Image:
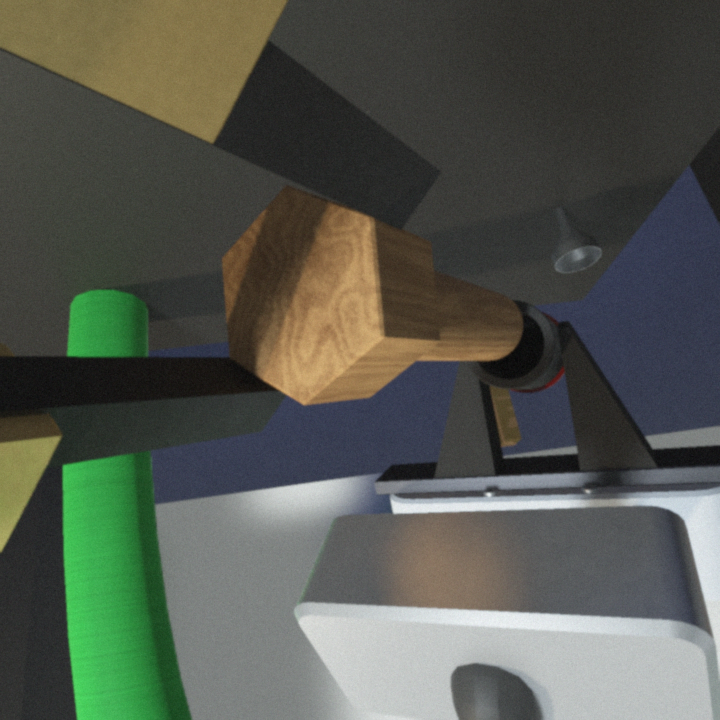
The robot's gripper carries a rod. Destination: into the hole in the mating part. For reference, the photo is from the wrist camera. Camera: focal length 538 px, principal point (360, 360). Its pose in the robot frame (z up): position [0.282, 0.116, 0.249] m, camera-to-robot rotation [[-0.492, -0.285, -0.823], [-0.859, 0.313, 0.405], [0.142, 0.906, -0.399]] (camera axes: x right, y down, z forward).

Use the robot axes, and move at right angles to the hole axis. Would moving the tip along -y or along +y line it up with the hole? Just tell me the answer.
-y
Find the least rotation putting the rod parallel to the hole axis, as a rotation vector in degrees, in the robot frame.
[1, 1, -6]
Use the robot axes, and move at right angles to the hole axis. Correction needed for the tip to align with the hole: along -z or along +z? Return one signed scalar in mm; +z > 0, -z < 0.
7
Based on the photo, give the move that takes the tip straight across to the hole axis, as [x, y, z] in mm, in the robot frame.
[-1.8, -3.3, 7.0]
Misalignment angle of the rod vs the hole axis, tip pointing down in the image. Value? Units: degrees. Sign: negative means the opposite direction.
-3
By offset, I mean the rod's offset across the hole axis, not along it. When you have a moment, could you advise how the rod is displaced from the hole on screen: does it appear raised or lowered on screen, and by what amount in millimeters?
Raised, 6 mm
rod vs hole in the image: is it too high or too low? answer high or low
high
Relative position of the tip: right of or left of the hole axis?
Left
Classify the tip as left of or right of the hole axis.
Left
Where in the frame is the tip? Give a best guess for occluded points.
(490, 326)
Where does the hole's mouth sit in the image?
(507, 344)
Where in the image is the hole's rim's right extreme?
(544, 342)
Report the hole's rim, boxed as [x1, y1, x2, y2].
[472, 309, 544, 379]
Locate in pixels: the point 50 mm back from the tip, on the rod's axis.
(428, 316)
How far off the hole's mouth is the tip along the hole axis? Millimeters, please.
Hard to tell from nearly end-on: roughly 0 to 18 mm. A side view would help.
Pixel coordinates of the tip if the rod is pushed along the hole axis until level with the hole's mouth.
(491, 327)
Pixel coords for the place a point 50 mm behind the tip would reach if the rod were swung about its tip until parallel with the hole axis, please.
(445, 305)
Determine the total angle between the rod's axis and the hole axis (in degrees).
6 degrees
